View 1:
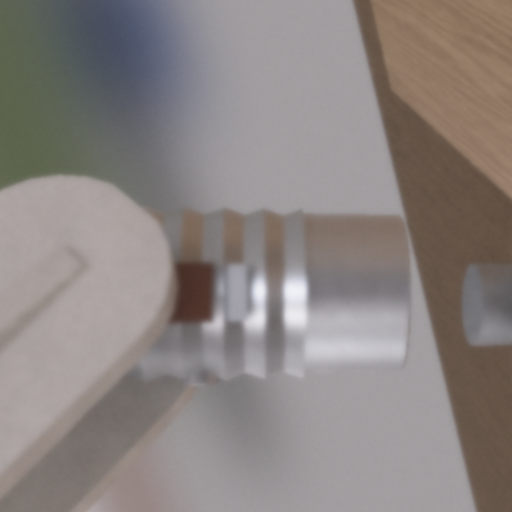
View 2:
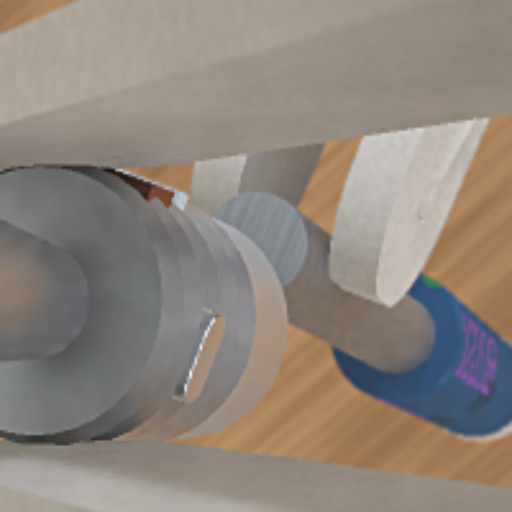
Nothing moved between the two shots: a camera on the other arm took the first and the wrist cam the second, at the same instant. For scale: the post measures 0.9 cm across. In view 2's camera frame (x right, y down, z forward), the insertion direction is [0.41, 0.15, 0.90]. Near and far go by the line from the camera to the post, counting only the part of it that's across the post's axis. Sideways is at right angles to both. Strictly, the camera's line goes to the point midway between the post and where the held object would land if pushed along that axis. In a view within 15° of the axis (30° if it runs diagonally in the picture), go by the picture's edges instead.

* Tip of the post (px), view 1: (472, 304)
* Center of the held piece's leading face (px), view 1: (400, 292)
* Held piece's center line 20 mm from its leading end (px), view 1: (221, 293)
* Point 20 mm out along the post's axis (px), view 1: (287, 304)
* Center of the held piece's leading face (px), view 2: (178, 325)
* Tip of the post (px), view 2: (253, 244)
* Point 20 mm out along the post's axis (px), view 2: (183, 200)
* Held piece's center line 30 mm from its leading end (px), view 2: (34, 300)
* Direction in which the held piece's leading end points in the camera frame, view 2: [0.43, 0.08, 0.90]
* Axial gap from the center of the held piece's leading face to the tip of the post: 6.3 mm
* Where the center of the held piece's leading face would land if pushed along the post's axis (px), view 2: (200, 335)
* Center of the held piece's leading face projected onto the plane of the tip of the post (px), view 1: (453, 293)
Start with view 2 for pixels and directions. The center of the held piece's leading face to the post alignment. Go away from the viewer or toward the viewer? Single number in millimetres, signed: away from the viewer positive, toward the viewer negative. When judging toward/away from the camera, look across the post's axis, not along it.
-0.4
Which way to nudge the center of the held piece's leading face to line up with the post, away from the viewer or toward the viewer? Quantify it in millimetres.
Toward, 0.4 mm
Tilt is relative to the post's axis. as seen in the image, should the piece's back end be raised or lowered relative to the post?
it should be raised.
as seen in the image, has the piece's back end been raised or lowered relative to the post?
it's been lowered.
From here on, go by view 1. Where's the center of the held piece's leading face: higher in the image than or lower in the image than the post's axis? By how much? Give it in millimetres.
Higher, 1.3 mm
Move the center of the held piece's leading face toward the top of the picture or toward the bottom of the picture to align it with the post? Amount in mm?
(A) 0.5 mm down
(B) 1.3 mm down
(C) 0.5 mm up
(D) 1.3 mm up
B
